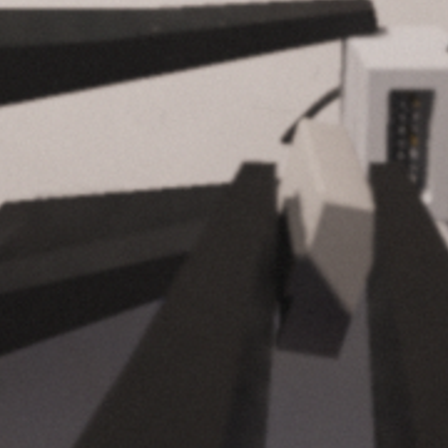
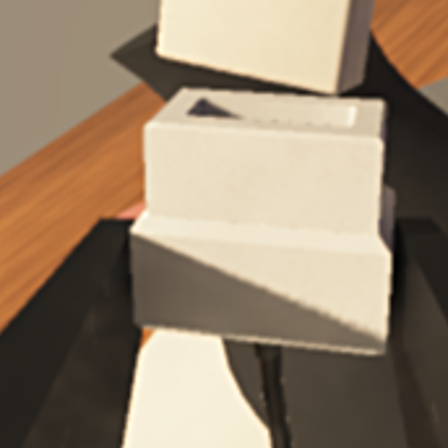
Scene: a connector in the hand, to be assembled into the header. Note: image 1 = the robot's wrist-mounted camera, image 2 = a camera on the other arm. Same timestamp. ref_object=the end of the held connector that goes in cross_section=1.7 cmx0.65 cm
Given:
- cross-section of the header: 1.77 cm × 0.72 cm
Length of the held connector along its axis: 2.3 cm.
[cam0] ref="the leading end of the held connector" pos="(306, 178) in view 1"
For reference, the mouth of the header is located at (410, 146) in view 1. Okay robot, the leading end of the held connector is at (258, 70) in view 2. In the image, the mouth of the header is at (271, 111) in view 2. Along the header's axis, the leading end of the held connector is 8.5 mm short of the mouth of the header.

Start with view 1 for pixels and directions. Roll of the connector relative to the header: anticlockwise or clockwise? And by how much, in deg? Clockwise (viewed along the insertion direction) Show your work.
Across its leading end, its midline runs from (283, 174) to (329, 183)
Matched to the header, that would run from (282, 179) to (330, 177)
So it's rolled about 15° clockwise
So: Clockwise, 15 deg
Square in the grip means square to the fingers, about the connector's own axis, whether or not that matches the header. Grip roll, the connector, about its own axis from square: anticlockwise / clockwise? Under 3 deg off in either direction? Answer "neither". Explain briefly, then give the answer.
Across its leading end, its midline runs from (283, 174) to (329, 183)
Square in the fingers, that would run from (282, 180) to (330, 177)
So it's rolled about 16° clockwise
So: Clockwise
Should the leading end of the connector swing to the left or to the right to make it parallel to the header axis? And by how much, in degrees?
Right, 2 deg
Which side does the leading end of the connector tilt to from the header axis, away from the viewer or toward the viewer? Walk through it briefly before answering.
If it were straight, the connector would be seen about 22° from end-on
It's seen about 29° from end-on
Its tail end leans 29 - 22 = 7° away from the viewer, so its leading end points toward the viewer
So: Toward
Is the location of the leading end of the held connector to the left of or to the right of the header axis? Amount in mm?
Left, 15.1 mm
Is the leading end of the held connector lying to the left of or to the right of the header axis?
Left
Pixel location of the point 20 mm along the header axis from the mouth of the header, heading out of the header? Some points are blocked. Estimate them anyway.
(439, 203)
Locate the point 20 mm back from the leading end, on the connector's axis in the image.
(327, 265)
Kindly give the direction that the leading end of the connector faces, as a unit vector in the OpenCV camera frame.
[-0.13, -0.32, 0.94]
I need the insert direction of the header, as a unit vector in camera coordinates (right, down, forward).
[-0.06, -0.22, 0.97]
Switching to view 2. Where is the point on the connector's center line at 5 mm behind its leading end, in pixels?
(265, 12)
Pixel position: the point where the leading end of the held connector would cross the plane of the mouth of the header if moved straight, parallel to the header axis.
(257, 162)
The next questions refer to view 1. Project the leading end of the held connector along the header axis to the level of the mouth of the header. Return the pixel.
(303, 156)
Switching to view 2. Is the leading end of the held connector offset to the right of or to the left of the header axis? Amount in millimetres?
Left, 1.3 mm
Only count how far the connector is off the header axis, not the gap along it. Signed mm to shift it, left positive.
-1.3 mm
